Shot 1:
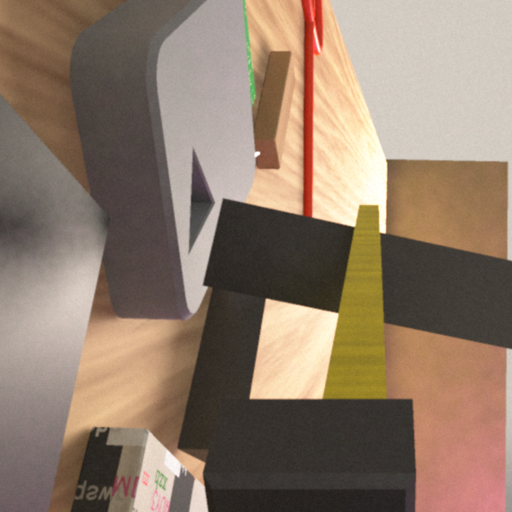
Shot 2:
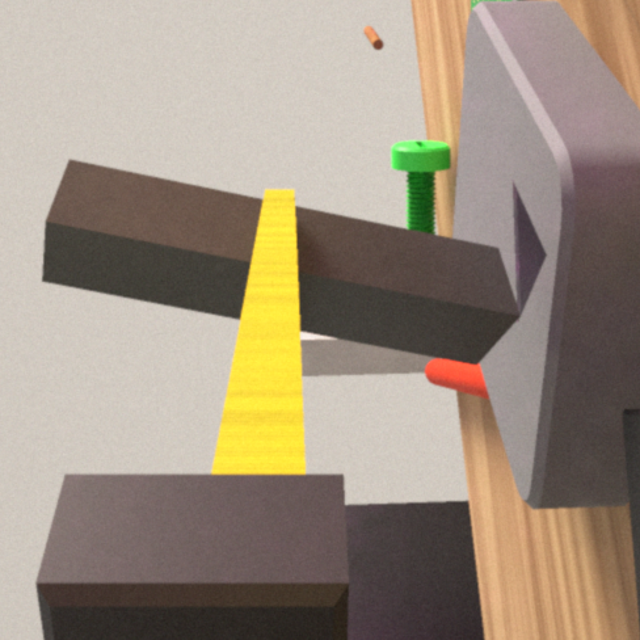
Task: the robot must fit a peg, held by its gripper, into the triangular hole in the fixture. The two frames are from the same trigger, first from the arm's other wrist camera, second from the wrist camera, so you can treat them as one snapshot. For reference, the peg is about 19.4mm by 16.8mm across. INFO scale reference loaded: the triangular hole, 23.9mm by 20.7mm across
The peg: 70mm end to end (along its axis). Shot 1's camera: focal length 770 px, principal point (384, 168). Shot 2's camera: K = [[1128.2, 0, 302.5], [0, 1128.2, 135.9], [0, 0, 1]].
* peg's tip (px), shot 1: (215, 240)
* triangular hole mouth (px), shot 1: (199, 201)
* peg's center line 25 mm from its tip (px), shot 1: (324, 263)
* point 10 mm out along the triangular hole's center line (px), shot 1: (240, 202)
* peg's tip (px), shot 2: (498, 309)
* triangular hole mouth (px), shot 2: (524, 252)
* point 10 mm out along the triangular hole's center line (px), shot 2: (466, 253)
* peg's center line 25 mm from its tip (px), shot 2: (344, 278)
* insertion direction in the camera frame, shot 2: [1.00, -0.02, 0.04]
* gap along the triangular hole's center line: 8.2 mm
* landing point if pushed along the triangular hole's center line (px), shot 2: (549, 308)
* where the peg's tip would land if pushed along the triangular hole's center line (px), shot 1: (179, 239)

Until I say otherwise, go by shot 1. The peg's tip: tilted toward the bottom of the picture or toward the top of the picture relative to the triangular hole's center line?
up

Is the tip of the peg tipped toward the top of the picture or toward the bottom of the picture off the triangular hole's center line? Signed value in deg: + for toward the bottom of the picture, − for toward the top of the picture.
-10.9

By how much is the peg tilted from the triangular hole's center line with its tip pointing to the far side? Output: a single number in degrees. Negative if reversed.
-8.6

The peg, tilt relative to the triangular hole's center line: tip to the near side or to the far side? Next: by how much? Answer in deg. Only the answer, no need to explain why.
8.6° to the near side

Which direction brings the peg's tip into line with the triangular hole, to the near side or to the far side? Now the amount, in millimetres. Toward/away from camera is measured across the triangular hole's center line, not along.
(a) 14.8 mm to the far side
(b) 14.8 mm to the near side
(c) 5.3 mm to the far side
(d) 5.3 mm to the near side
a

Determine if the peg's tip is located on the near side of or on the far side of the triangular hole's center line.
near side

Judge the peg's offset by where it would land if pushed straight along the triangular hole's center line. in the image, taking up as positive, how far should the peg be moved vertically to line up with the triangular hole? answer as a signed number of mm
+9.1 mm

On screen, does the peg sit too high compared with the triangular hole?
No

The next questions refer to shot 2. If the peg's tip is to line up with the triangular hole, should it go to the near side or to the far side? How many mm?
14.8 mm to the far side
